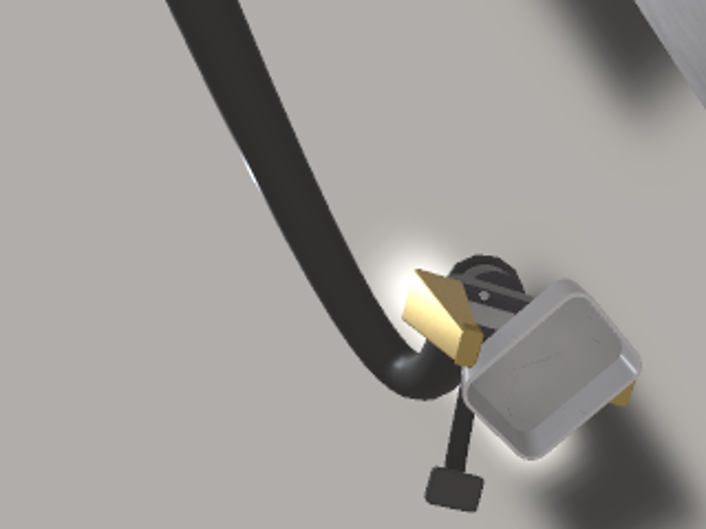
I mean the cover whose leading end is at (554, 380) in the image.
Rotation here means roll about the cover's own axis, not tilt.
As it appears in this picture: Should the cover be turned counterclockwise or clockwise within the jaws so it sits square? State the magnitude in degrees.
counterclockwise, 32 degrees
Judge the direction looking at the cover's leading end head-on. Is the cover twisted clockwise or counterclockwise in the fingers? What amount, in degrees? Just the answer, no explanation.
clockwise, 32 degrees
